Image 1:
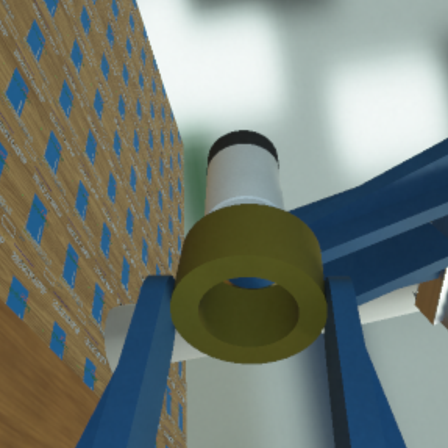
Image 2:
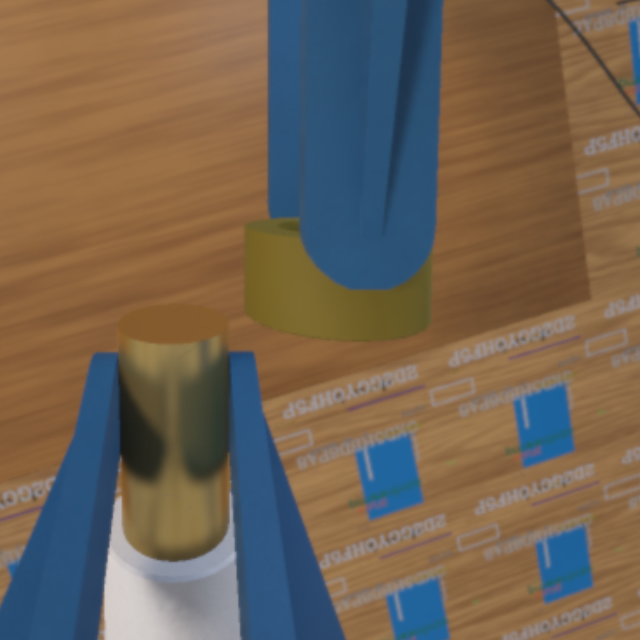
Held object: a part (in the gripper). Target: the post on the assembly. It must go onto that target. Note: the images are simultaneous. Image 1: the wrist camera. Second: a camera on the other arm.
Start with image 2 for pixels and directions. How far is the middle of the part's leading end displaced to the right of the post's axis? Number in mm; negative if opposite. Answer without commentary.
29.4

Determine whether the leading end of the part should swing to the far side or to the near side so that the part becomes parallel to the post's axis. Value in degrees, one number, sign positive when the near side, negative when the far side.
-4

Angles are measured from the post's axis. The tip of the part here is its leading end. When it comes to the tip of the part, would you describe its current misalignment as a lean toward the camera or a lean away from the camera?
Toward
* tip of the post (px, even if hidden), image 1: (249, 333)
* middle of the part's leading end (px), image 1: (251, 257)
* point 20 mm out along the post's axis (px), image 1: (251, 408)
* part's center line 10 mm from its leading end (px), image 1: (249, 291)
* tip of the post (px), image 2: (173, 322)
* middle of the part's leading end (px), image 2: (333, 312)
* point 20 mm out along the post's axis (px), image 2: (171, 215)
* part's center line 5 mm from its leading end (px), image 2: (334, 285)
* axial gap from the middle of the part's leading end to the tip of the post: 1.9 mm
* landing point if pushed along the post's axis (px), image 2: (333, 322)
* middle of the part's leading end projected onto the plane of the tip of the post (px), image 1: (251, 251)

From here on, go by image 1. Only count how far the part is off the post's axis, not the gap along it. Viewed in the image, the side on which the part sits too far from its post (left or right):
Right
